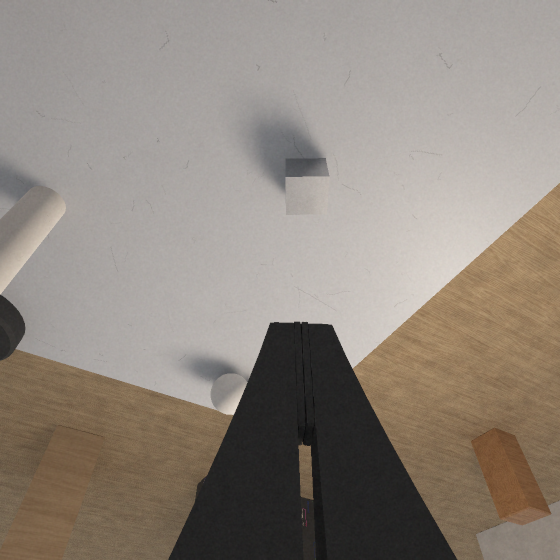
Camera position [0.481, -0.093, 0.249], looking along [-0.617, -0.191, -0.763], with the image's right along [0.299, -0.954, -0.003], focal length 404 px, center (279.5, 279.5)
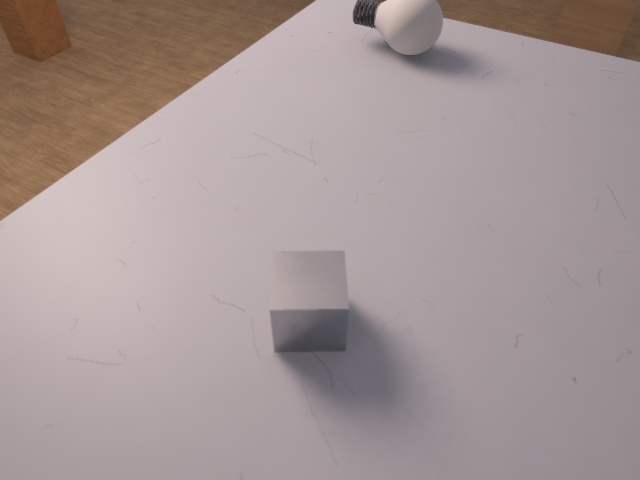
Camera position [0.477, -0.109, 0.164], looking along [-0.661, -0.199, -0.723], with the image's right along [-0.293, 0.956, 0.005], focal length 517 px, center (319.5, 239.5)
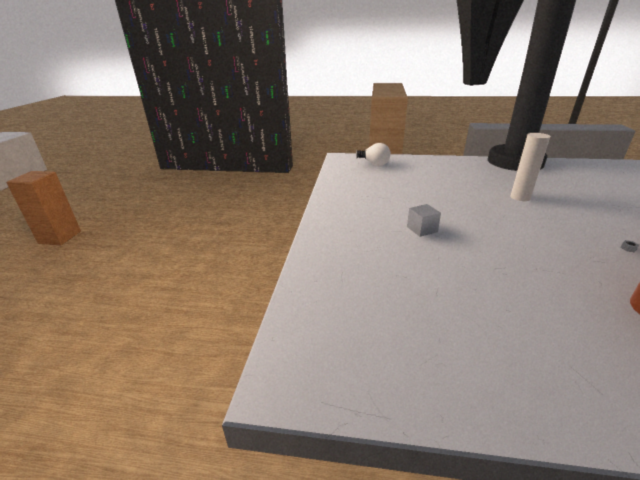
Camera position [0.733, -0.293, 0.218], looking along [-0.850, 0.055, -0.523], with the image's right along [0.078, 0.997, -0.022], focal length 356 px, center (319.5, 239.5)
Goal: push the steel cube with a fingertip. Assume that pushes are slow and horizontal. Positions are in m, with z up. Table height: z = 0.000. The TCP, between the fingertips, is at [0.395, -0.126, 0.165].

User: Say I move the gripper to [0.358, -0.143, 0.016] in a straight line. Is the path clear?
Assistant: No.
